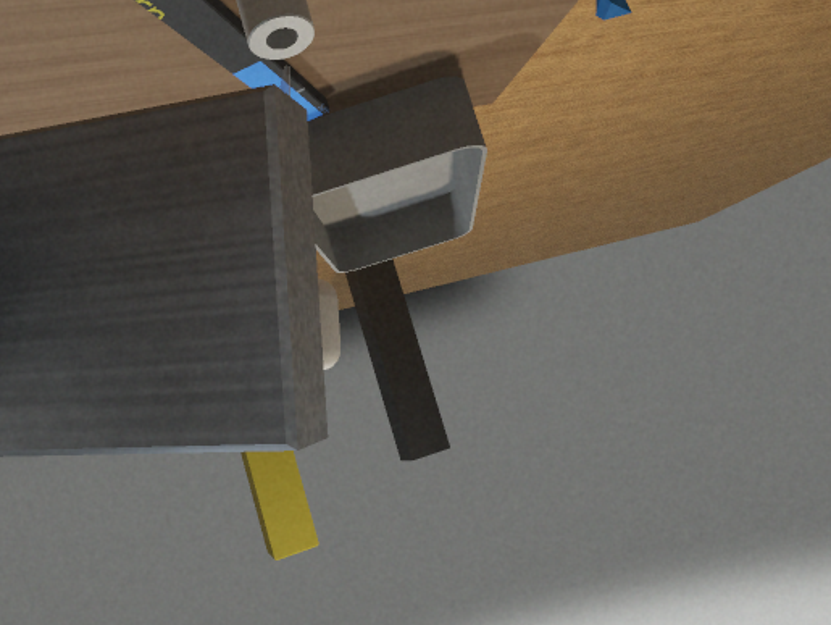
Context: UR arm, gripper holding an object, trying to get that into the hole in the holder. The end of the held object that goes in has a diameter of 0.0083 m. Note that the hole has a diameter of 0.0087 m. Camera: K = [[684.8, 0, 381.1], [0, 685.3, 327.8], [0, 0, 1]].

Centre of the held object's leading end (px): [287, 67]

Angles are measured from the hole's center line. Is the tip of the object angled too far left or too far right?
Too far right

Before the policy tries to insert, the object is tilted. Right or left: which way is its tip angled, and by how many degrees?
Right, 17 degrees

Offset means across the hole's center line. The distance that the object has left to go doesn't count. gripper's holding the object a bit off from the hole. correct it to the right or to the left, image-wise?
to the right

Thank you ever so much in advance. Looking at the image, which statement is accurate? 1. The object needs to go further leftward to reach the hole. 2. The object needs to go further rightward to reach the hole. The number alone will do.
2
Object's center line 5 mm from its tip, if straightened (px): [291, 84]
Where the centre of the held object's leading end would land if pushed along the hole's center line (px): [279, 40]

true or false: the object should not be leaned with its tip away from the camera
true

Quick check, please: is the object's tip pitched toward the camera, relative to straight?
No

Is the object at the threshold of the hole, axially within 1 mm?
No
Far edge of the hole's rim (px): [284, 48]
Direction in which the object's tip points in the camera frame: [0.04, -0.94, 0.35]
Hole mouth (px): [282, 38]
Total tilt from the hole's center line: 20°
